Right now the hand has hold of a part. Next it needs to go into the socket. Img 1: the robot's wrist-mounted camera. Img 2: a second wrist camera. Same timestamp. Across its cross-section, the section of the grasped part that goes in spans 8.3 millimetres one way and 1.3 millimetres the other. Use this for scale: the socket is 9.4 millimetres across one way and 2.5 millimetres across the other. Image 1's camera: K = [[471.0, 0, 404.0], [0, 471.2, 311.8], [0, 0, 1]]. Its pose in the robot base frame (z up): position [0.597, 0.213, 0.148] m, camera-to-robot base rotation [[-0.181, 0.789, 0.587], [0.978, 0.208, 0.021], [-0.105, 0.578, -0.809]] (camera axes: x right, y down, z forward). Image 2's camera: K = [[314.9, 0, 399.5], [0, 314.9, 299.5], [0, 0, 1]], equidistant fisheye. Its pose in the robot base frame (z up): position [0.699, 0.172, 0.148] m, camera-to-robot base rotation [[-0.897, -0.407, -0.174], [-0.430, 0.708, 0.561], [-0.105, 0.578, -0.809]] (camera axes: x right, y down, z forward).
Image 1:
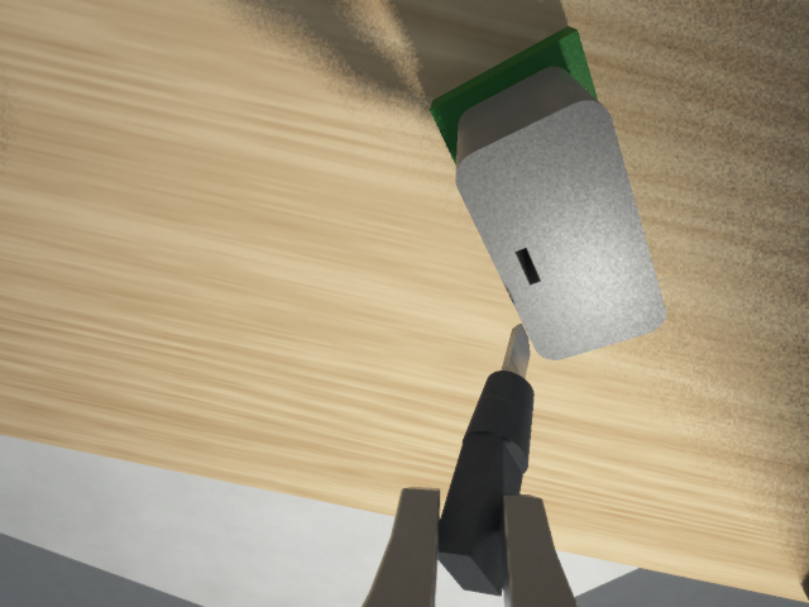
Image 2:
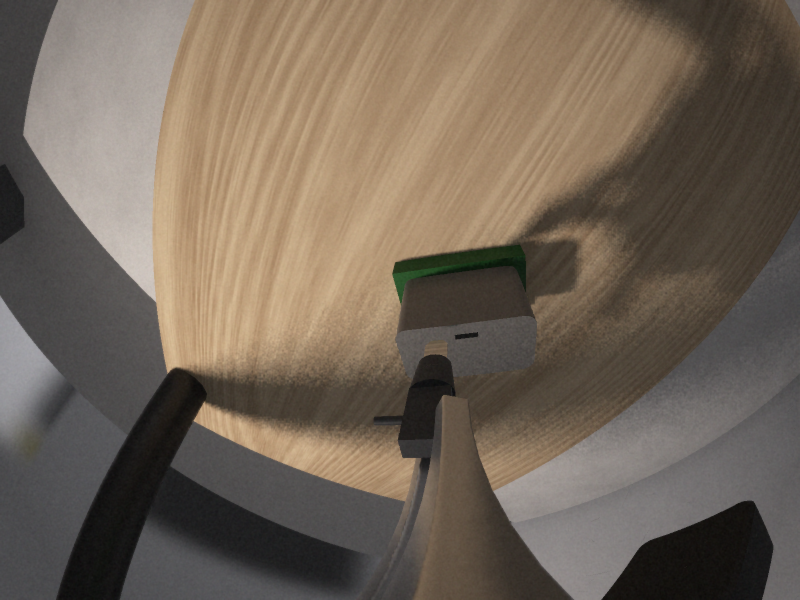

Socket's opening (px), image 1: [528, 266]
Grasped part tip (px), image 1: [523, 330]
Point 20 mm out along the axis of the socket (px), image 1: [539, 318]
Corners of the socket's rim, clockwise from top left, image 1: [515, 252], [526, 248], [540, 281], [530, 284]
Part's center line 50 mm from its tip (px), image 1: [473, 542]
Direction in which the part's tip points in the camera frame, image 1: [0.33, -0.64, 0.70]
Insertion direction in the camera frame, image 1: [0.11, -0.58, 0.81]
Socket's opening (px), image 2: [466, 336]
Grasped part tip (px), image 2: [437, 341]
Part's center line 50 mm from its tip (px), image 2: [426, 434]
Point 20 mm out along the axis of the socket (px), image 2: [469, 372]
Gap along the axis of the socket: 7.5 mm
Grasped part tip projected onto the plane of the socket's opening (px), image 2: [437, 328]
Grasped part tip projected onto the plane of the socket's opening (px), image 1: [520, 312]
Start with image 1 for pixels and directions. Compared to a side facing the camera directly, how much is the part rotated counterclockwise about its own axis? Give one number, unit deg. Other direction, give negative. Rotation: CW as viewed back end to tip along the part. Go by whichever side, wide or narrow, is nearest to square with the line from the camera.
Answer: +29
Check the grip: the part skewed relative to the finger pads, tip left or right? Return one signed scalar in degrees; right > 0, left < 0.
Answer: +14
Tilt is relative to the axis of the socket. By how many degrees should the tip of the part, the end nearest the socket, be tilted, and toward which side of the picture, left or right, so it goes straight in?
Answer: 15° to the left
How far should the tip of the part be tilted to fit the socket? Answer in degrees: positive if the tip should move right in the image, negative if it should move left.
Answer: -15°
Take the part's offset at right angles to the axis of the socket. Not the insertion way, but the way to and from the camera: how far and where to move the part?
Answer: 12.2 mm closer to the camera
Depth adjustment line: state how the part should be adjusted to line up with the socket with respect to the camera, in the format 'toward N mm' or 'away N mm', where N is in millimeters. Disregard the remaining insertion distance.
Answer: toward 12.2 mm
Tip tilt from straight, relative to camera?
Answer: 2° toward the camera.
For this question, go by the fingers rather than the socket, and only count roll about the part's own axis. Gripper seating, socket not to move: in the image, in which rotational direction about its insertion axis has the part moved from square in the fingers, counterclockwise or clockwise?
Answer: Counterclockwise
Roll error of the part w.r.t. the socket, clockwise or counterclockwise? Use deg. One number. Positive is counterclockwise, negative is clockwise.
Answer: -1
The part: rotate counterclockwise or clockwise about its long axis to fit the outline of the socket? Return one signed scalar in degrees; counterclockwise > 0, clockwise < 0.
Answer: +1
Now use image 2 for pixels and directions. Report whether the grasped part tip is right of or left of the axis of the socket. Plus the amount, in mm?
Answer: Left, 11.7 mm
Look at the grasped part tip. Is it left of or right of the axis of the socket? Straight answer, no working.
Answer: Left
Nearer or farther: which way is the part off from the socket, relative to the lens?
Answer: Nearer
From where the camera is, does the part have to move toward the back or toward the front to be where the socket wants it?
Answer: back
